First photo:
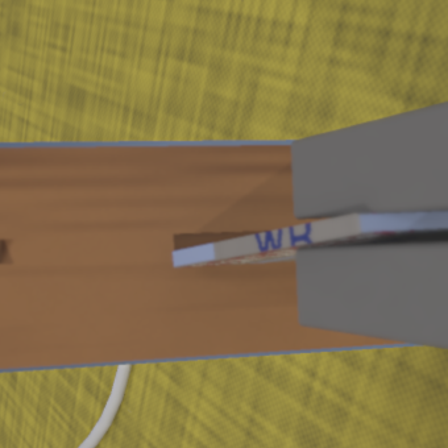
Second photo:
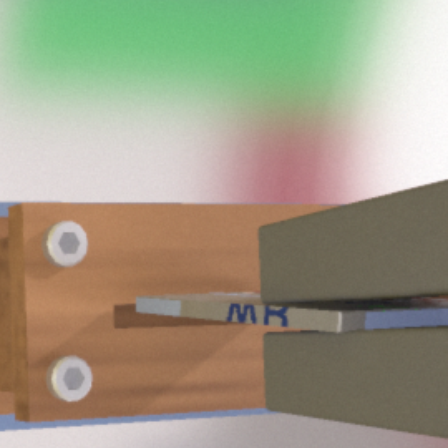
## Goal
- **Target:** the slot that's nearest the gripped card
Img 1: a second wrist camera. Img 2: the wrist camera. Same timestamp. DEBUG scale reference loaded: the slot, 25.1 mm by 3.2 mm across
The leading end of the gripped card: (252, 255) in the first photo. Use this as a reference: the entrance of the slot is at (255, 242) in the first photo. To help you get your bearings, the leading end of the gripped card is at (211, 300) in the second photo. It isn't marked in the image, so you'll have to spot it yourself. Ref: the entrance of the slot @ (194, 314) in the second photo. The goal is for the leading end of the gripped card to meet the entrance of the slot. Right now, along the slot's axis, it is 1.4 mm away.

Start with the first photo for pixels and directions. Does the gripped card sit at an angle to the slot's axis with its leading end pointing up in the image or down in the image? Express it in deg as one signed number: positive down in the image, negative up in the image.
+6.1
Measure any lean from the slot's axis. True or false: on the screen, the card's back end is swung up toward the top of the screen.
True
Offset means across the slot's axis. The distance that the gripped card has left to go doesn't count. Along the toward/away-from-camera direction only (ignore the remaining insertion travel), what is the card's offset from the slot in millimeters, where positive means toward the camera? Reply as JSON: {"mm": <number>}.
{"mm": 1.7}
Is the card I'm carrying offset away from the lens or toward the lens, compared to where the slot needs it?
It's offset toward the lens.
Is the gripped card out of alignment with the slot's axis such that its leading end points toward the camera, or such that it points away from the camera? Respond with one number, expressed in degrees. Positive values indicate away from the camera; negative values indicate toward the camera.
+0.5
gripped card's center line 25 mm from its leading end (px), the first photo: (403, 228)
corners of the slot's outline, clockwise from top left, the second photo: (113, 304), (270, 300), (270, 323), (114, 328)
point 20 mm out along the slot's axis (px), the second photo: (313, 307)
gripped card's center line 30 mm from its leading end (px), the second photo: (416, 316)
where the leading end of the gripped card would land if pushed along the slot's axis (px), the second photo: (204, 301)
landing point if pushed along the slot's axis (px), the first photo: (245, 255)
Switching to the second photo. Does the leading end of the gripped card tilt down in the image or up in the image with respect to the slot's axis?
up
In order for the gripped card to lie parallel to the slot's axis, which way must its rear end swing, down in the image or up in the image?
up
